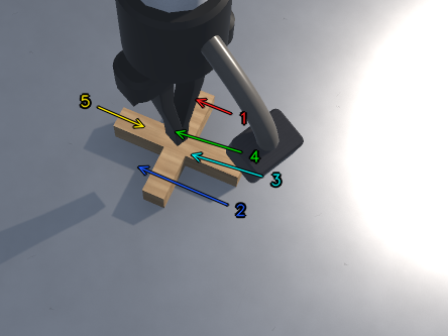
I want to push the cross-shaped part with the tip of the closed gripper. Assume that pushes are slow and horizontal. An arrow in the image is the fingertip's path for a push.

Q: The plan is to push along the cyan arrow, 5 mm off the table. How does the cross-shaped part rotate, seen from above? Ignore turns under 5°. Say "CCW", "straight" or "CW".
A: straight
